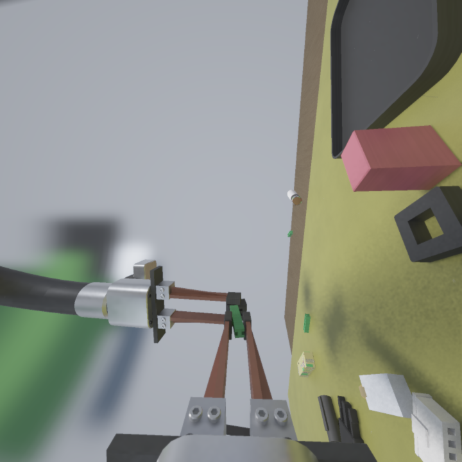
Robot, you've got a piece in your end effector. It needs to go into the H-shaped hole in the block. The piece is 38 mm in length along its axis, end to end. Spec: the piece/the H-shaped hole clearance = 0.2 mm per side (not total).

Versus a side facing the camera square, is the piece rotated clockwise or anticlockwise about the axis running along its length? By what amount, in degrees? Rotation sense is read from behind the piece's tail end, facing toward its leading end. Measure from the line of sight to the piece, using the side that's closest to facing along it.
Unclear from this view: probably between 17° clockwise and 18° anticlockwise. A closer look or another angle would help.
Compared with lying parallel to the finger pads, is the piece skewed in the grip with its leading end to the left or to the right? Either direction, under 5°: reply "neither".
left
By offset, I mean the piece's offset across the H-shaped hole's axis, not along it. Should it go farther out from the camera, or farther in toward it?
Farther out from the camera, 12 mm.
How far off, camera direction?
12 mm too close to the camera.
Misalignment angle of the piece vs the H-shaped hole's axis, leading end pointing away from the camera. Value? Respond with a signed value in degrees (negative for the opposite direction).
0
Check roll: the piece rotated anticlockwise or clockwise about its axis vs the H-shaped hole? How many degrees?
Unclear from this view: probably between 28° clockwise and 7° anticlockwise. A closer look or another angle would help.
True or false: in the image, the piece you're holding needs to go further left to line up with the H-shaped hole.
False
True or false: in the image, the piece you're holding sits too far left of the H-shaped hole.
True
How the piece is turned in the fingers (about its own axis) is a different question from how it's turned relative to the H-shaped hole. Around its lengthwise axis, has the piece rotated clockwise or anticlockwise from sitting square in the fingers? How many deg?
Can't tell exactly from this view: somewhere between 19° clockwise and 16° anticlockwise. A closer look or another angle would help.
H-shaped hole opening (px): [238, 312]
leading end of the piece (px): [233, 308]
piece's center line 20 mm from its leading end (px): [236, 320]
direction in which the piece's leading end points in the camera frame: [-0.11, -0.10, 0.99]
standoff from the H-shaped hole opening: 0.010 m
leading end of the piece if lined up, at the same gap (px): [240, 317]
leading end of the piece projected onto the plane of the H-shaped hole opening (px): [232, 304]
